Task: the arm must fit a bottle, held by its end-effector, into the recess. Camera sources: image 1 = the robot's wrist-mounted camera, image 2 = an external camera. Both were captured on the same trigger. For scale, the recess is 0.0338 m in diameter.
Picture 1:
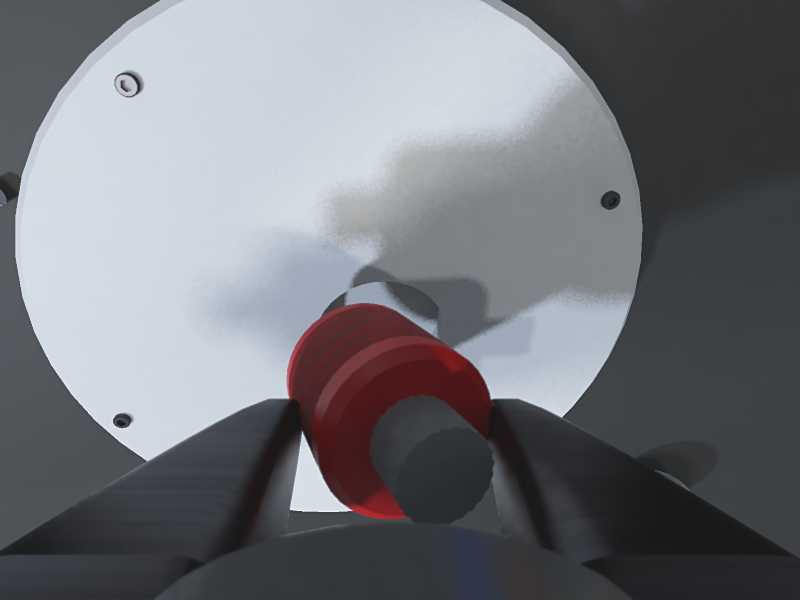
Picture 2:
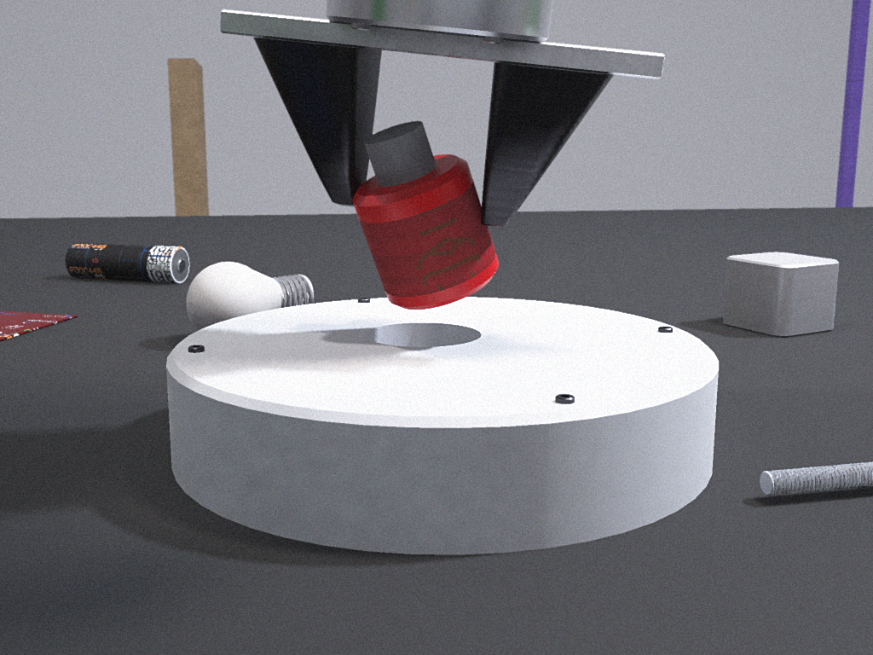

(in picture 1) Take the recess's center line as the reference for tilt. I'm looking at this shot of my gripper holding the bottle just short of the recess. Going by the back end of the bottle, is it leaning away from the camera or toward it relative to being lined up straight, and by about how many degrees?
Toward the camera, 15°

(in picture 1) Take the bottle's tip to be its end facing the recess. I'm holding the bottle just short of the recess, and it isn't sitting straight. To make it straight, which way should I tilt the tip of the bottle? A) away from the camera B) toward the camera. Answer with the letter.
B
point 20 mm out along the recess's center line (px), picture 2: (422, 265)
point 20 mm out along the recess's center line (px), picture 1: (389, 391)
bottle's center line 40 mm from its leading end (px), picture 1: (431, 459)
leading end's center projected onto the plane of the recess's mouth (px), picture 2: (444, 336)
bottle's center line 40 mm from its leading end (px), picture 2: (399, 151)

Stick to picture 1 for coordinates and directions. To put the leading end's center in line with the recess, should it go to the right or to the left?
right

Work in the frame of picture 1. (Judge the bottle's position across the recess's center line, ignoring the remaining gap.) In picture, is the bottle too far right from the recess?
No
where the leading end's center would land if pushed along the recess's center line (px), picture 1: (353, 334)
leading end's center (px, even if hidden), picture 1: (357, 370)

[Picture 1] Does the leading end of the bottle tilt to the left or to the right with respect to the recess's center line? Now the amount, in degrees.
left, 16°
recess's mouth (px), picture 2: (422, 334)
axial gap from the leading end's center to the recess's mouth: 14.7 mm
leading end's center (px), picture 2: (444, 285)

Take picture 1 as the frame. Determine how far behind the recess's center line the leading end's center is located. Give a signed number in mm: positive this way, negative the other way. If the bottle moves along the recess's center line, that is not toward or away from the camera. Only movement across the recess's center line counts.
-2.7

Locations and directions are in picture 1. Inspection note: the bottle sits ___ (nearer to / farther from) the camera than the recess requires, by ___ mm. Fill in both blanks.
Nearer to, 2.7 mm
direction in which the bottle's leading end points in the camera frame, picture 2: [0.30, 0.87, 0.38]
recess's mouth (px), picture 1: (381, 339)
